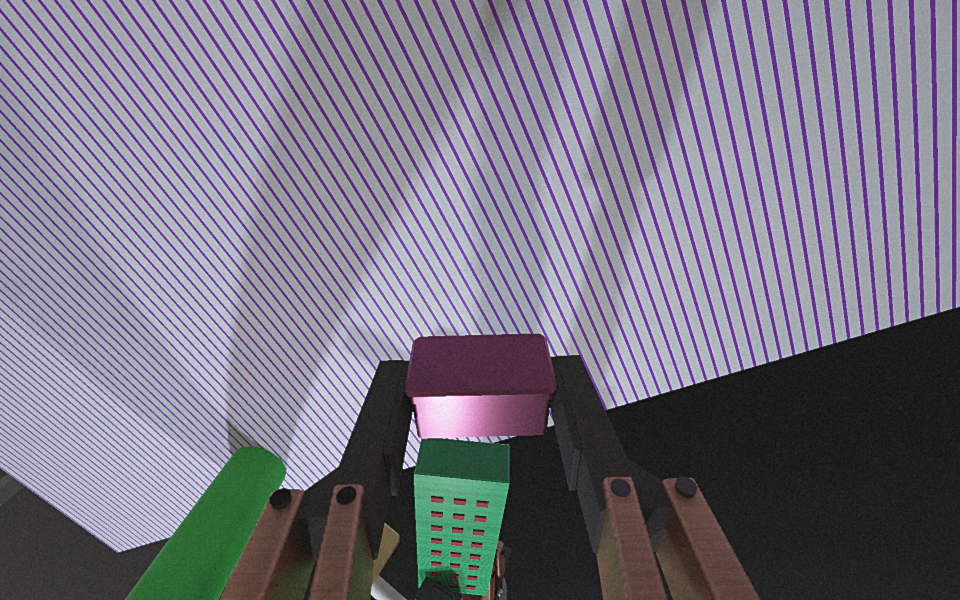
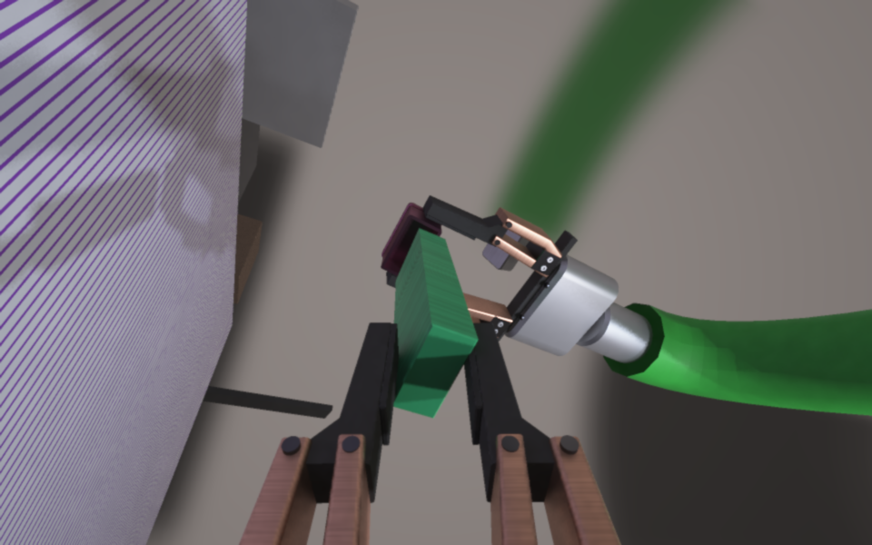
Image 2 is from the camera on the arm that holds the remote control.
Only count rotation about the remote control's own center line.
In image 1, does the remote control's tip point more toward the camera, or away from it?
toward
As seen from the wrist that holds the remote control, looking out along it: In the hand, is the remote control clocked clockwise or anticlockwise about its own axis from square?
clockwise
